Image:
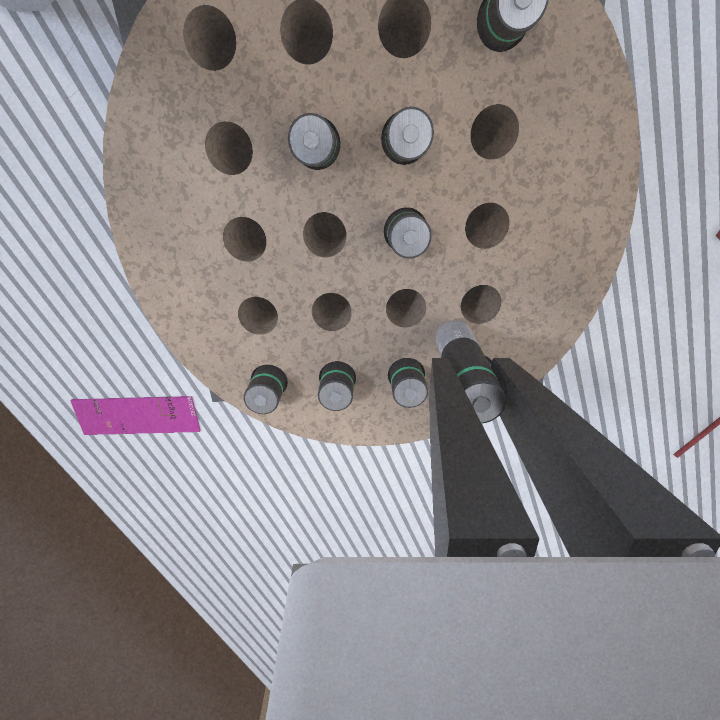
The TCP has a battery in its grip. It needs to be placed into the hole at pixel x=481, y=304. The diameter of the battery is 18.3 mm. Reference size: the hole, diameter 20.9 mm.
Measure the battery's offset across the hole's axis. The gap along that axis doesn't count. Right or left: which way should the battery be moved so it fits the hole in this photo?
right
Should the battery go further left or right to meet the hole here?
right
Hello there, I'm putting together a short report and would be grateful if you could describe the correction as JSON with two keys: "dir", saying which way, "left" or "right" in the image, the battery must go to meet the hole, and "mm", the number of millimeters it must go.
{"dir": "right", "mm": 14.6}
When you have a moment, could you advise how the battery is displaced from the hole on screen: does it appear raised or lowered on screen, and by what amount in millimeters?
Lowered, 14.3 mm
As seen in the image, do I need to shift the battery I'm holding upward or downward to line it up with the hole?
upward
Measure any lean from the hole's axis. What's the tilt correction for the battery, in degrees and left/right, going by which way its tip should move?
3° left
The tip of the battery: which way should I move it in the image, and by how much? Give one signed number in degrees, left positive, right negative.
3°
